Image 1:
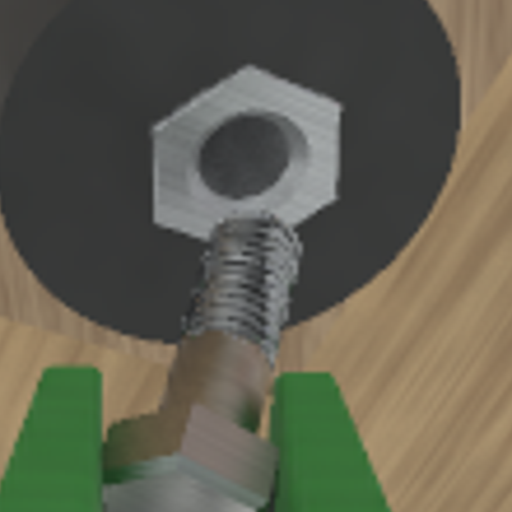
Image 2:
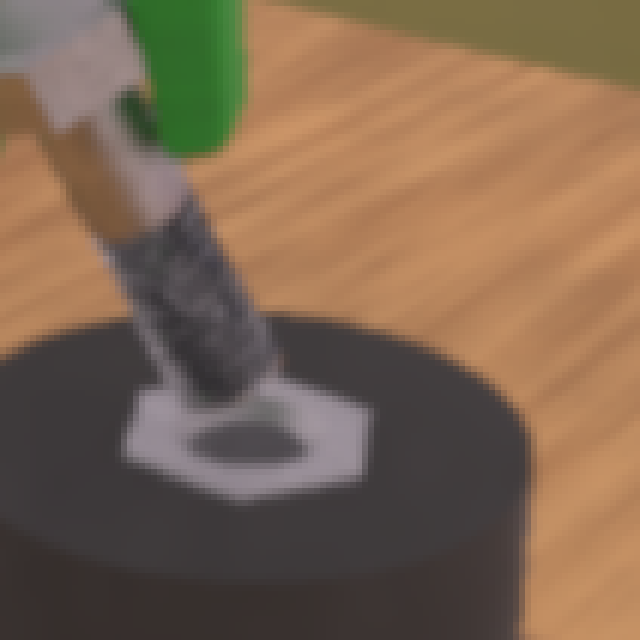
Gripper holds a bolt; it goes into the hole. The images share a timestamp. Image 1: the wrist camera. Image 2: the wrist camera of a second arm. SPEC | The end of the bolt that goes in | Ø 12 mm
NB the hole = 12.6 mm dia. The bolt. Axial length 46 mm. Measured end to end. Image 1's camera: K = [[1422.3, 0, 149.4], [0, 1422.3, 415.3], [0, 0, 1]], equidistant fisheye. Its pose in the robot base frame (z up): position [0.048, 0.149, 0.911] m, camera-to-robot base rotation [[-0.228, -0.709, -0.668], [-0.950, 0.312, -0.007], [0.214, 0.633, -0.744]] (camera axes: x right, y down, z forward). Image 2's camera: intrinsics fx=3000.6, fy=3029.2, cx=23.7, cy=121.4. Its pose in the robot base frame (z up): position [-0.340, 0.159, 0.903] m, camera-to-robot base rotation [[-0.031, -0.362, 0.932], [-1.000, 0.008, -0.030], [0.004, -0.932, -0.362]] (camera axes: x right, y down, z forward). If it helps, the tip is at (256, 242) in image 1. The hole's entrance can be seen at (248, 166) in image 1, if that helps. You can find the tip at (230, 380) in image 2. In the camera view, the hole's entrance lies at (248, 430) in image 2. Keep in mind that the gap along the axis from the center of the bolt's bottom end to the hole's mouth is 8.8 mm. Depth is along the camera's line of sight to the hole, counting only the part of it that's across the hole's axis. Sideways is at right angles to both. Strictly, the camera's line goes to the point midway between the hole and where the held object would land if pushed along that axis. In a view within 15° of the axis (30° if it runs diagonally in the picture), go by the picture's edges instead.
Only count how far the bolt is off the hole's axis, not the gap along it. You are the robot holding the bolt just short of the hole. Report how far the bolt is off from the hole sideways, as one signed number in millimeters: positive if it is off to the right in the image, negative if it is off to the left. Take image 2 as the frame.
-2 mm
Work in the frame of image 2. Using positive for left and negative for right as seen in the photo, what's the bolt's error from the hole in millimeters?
+2 mm
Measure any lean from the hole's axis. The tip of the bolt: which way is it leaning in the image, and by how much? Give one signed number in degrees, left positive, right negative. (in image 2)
-26°
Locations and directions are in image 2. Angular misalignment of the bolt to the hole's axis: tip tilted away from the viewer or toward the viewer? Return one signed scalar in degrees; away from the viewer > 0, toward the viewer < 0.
+6
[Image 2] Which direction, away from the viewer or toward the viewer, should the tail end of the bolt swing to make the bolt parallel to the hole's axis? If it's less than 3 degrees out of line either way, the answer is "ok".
away
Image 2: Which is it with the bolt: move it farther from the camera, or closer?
Move it farther from the camera, 6 mm.
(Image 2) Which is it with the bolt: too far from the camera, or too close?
Too close to the camera, 6 mm.
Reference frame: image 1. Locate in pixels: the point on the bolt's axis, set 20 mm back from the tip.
(226, 353)
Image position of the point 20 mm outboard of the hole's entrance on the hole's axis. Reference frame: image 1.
(293, 249)
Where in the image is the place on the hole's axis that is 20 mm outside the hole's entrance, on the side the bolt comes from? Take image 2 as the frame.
(253, 257)
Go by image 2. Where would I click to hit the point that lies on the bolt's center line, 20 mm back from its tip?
(148, 224)
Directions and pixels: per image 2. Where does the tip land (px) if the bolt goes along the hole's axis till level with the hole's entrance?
(228, 456)
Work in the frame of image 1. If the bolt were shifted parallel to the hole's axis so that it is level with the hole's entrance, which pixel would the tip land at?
(238, 207)
